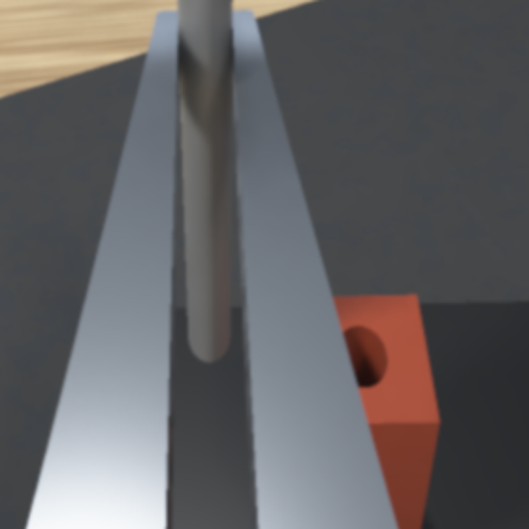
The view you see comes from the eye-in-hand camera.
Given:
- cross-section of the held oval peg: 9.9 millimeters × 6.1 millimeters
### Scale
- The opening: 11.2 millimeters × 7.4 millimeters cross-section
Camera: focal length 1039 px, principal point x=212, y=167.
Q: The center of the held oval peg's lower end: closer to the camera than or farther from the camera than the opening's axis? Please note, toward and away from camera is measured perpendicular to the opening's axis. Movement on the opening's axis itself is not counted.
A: farther
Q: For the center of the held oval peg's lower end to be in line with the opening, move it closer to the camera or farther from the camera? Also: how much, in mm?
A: 1.1 mm closer
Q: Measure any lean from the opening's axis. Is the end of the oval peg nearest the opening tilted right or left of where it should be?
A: left
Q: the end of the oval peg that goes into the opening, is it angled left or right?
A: left
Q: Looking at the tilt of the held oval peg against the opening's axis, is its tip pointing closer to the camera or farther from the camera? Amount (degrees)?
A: 0°
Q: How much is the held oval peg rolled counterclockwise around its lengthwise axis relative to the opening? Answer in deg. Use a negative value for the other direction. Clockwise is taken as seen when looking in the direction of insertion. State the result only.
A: +1
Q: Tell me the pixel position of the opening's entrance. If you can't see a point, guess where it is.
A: x=361, y=356
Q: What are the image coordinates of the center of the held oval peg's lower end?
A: x=209, y=337
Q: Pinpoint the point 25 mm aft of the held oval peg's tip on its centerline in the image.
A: x=207, y=213
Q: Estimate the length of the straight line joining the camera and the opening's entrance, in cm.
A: 15.4 cm
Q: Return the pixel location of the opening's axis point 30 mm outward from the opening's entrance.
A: x=374, y=206
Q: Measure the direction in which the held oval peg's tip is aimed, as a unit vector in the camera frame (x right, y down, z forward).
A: [0.01, 0.75, 0.67]
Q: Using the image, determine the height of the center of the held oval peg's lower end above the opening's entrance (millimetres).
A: 2.2
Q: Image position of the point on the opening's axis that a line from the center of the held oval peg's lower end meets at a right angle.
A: x=362, y=346
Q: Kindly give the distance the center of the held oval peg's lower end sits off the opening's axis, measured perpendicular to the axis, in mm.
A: 22.0
